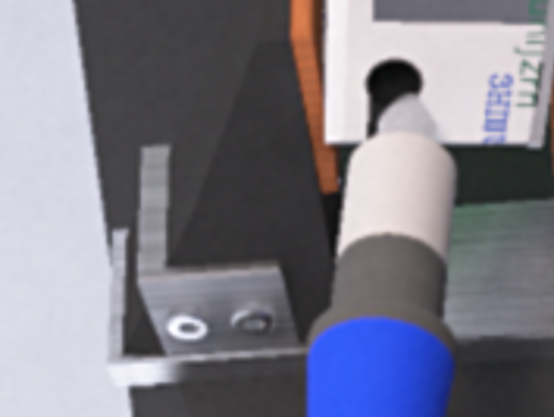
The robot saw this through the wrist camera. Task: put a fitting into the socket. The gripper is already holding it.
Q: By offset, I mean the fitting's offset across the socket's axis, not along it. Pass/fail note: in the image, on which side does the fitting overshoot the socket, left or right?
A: Right

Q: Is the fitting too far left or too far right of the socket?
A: right

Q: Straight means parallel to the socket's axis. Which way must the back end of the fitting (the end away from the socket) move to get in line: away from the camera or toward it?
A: Toward it

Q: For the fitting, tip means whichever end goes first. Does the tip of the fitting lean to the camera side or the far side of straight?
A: It leans to the camera side, by 6.4°.

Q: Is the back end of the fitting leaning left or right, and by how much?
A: Left, 7.2°

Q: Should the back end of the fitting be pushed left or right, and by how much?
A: Right, 7.2°
